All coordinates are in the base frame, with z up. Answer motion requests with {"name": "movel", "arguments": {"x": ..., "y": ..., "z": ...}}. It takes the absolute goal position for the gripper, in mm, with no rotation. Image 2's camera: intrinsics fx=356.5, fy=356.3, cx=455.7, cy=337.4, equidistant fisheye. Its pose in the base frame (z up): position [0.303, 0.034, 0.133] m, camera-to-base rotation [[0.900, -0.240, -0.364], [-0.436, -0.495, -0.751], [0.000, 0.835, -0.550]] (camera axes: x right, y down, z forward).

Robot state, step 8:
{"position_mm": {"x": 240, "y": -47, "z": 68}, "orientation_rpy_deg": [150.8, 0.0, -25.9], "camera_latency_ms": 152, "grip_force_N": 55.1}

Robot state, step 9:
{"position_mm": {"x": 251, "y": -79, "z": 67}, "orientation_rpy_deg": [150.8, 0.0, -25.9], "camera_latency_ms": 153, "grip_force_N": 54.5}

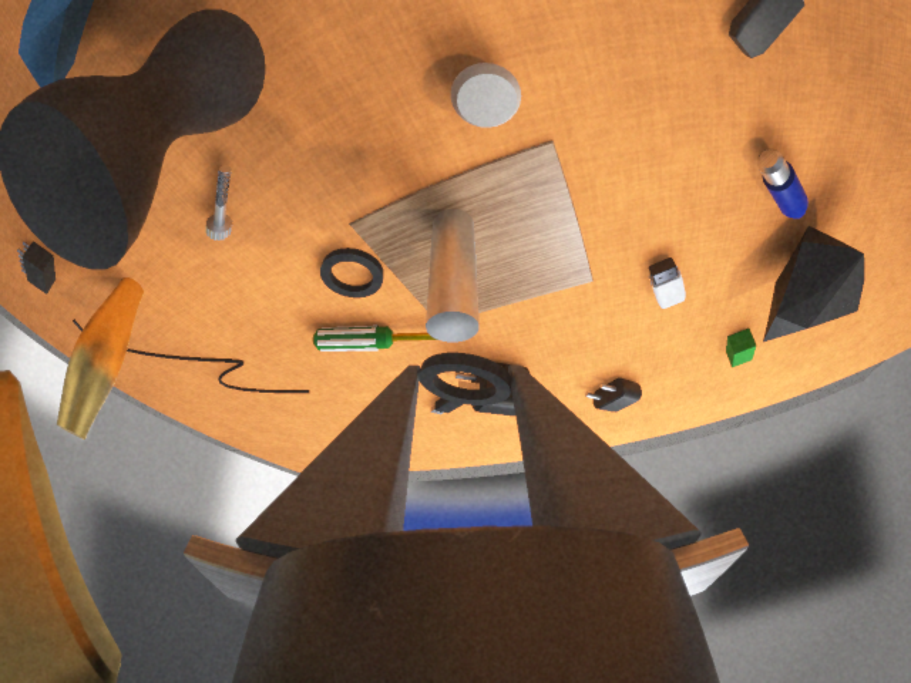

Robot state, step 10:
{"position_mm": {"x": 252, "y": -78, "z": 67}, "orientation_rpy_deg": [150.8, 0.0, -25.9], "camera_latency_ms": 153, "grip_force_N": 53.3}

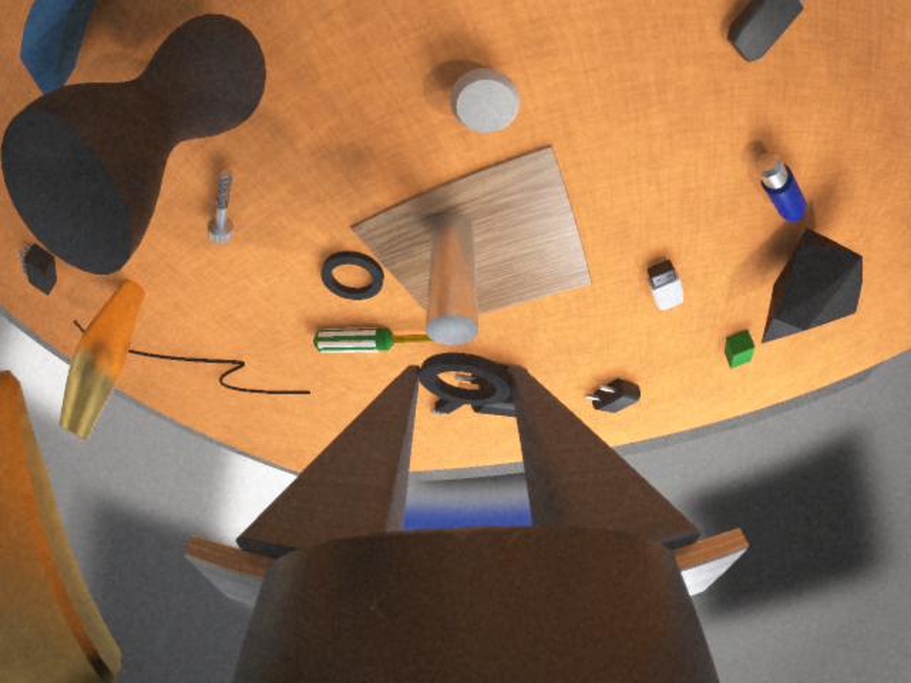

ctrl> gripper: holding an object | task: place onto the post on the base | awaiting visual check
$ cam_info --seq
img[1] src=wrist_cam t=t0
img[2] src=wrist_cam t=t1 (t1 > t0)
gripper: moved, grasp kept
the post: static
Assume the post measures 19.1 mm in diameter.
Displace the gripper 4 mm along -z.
{"name": "movel", "arguments": {"x": 252, "y": -78, "z": 63}}

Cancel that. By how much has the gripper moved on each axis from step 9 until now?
{"x": 1, "y": 1, "z": 0}

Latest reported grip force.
53.3 N

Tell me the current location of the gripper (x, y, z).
{"x": 252, "y": -78, "z": 67}

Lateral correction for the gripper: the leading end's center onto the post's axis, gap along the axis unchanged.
{"name": "movel", "arguments": {"x": 253, "y": -63, "z": 67}}
